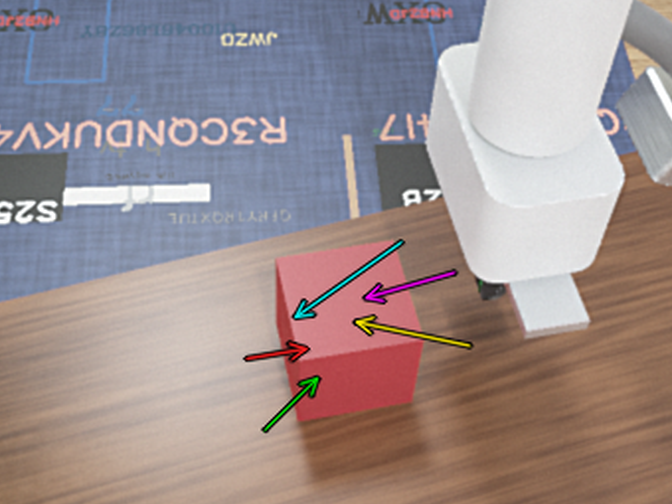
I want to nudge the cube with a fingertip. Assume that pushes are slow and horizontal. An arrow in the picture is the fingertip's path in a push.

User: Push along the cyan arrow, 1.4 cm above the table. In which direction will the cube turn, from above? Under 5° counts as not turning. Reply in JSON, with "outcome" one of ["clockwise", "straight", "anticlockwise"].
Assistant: {"outcome": "anticlockwise"}
